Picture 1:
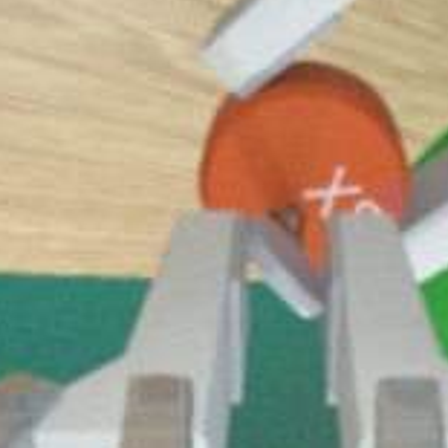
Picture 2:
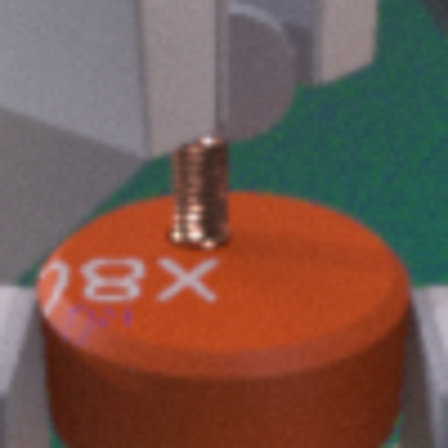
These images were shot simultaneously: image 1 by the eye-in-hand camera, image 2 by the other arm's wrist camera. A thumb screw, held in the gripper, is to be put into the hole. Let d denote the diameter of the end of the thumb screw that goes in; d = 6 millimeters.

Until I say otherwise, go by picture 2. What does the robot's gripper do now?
It's lined up and straight, so guide it straight in.
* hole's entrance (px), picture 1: [286, 220]
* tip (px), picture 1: [287, 218]
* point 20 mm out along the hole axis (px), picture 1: [285, 273]
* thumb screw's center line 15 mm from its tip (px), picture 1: [287, 257]
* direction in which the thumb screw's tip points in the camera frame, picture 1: [-0.02, -0.46, 0.89]
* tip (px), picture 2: [201, 235]
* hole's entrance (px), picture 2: [199, 234]
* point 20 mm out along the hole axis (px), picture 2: [197, 56]
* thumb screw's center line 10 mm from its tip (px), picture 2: [200, 148]
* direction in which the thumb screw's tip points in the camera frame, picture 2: [0.00, 0.86, 0.50]
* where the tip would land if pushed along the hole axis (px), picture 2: [201, 236]
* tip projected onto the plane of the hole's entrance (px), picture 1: [287, 218]
